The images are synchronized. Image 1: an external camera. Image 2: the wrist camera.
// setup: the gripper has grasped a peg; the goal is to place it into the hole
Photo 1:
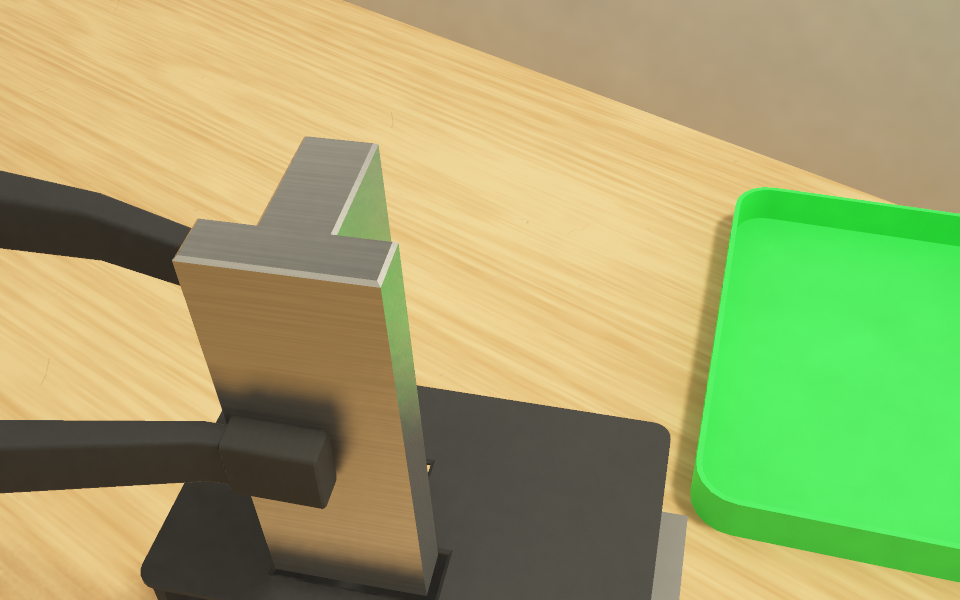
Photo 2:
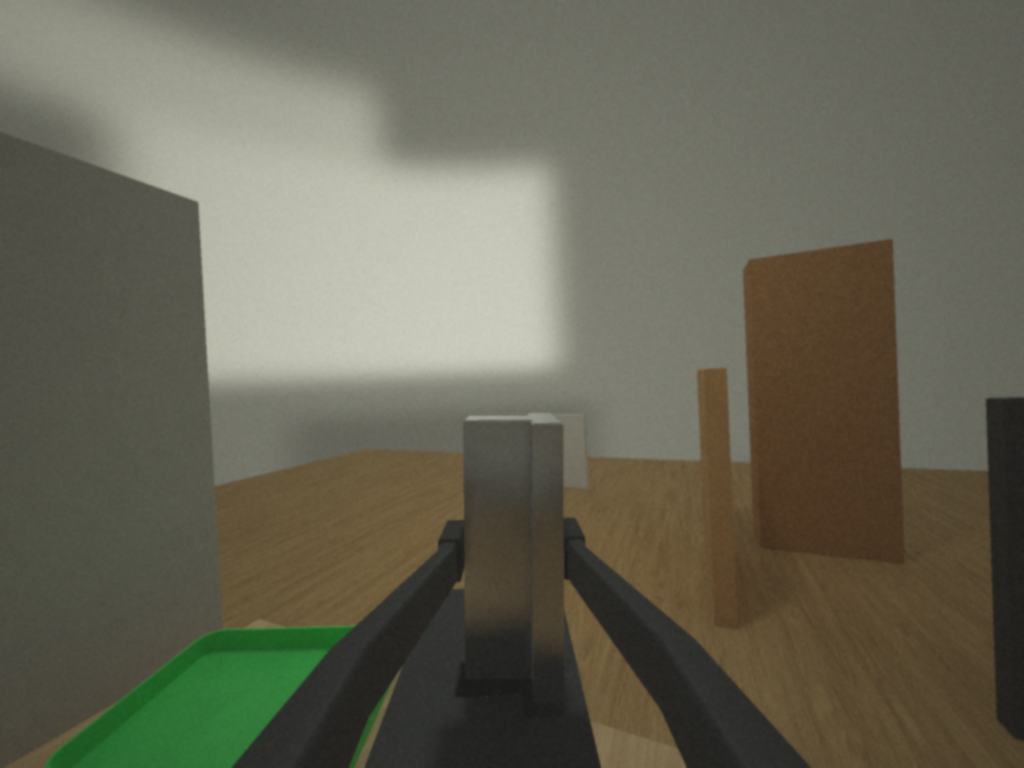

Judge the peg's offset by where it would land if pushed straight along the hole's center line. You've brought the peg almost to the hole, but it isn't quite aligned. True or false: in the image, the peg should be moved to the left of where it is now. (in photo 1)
False
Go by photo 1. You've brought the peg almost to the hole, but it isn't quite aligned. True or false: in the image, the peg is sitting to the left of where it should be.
True
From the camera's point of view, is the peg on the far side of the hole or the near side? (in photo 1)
The near side
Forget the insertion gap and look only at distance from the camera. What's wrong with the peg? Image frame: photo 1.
Too close to the camera.
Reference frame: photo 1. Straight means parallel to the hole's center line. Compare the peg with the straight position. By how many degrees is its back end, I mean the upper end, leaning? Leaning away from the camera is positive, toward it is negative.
-1.9°
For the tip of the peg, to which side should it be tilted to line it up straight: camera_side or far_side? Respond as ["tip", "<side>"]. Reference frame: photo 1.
["tip", "camera_side"]
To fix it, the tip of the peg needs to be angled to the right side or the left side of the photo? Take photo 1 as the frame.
It needs to be angled to the left side.
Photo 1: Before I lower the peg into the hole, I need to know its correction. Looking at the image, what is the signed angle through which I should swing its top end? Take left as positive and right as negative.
-1.6°
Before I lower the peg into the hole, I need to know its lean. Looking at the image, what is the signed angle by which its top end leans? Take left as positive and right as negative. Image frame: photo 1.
1.6°
